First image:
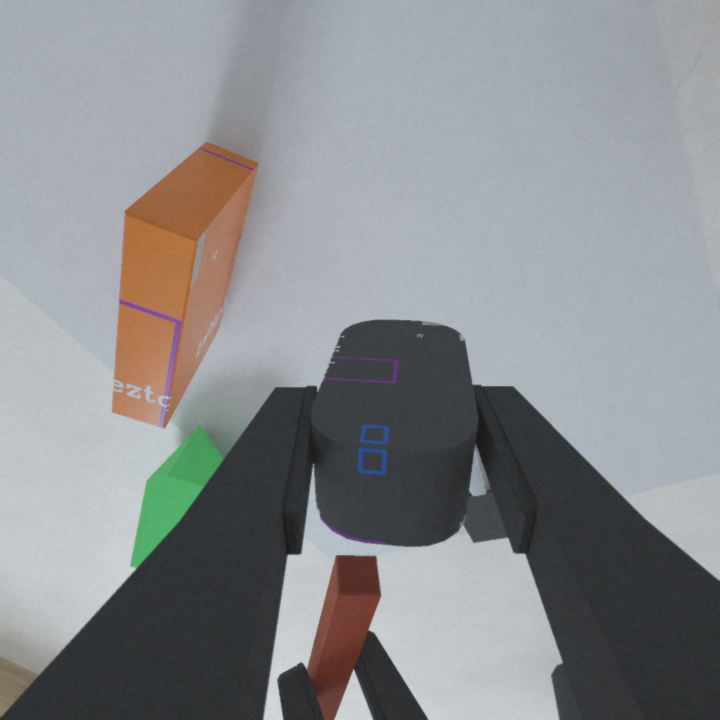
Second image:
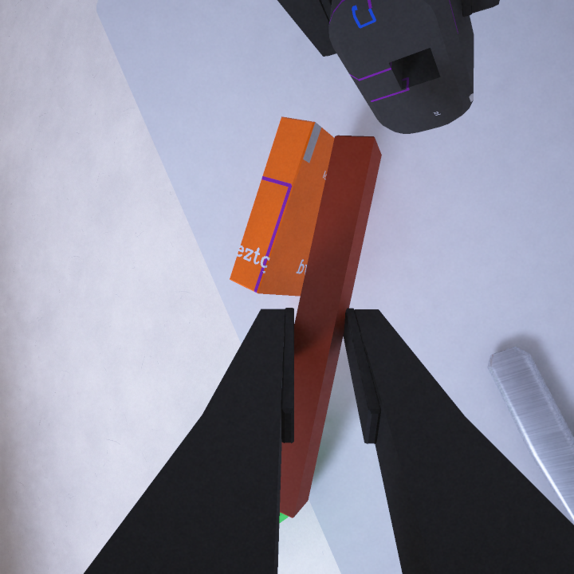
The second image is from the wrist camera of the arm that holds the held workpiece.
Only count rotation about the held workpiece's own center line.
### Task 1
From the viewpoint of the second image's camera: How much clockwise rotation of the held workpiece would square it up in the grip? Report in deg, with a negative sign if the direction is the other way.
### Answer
+22
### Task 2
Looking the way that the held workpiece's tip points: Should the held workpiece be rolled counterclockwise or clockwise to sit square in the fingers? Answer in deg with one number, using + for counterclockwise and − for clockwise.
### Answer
-22
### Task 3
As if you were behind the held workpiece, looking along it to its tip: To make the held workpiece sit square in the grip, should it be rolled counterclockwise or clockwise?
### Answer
Clockwise
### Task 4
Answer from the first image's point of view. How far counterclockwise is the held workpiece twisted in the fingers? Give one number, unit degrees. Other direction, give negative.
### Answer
-22
